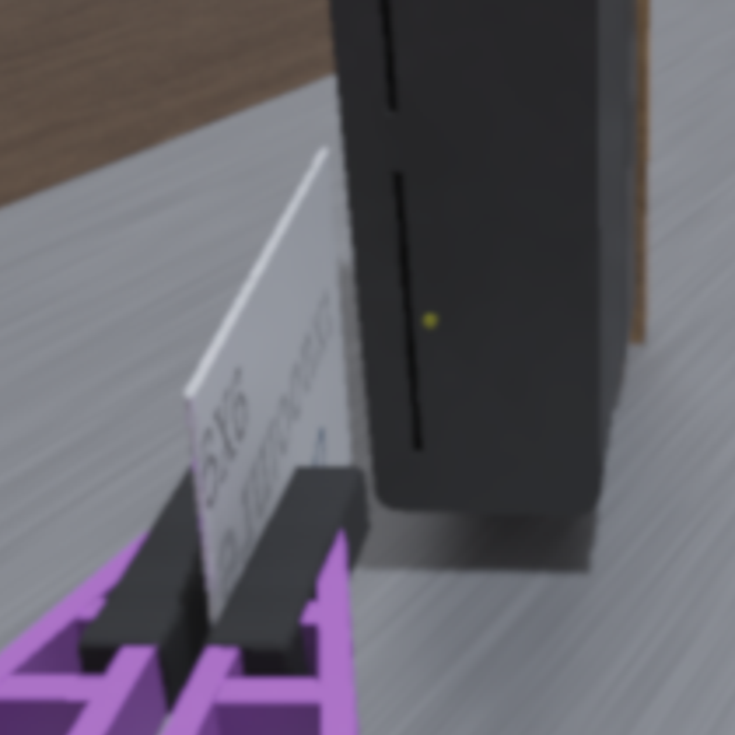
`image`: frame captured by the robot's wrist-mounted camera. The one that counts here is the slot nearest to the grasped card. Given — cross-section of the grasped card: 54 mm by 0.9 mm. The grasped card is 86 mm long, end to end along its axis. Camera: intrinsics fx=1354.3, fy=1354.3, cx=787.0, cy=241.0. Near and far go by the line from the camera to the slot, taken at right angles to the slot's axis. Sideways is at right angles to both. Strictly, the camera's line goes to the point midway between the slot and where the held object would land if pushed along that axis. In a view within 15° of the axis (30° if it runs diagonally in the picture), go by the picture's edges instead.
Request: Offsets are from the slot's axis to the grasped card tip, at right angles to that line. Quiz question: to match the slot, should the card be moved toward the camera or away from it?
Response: Away from it
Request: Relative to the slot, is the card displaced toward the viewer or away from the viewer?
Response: Toward the viewer
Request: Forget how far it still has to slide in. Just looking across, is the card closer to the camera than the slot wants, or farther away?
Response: closer
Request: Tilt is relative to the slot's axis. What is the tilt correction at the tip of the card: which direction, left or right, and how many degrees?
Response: Right, 3.9°
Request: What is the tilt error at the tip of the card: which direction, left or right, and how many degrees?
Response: Left, 3.9°
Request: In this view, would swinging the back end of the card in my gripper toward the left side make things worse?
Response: No
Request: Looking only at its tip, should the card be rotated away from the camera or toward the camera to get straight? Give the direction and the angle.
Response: Toward the camera, 8.0°
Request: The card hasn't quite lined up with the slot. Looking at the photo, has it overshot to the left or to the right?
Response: It has overshot to the left.
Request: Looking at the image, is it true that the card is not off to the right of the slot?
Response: Yes
